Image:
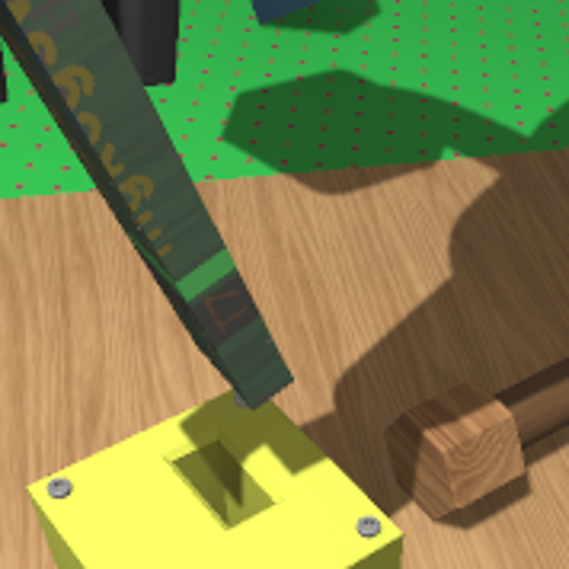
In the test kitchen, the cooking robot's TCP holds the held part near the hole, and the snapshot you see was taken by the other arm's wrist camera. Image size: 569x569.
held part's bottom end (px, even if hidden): (246, 366)
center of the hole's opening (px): (222, 476)
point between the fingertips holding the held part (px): (51, 69)
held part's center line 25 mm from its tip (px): (199, 284)
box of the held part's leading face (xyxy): [204, 325, 290, 408]
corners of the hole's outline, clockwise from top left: (171, 456), (216, 433), (275, 498), (229, 523)
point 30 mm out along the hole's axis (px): (209, 377)
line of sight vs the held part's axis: 42°
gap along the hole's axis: 29 mm
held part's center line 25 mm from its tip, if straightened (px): (236, 264)
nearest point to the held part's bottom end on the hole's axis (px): (209, 382)
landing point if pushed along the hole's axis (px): (255, 460)
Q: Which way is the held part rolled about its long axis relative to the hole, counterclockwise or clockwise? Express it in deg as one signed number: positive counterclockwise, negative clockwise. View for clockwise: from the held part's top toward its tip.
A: -2
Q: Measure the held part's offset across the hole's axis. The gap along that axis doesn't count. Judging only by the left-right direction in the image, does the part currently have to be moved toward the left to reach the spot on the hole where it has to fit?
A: Yes
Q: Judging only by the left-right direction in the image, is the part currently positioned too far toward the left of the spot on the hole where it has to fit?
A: No
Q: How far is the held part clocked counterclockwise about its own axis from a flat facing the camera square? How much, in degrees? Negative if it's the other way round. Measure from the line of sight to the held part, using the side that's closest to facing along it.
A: 9
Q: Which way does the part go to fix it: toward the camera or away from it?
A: Toward the camera, 4 mm.
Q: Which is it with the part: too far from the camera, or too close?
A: Too far from the camera, 4 mm.
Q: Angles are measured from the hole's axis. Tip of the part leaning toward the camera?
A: No
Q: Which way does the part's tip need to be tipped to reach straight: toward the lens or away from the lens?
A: Toward the lens, by 8°.
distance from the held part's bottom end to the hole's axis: 9 mm
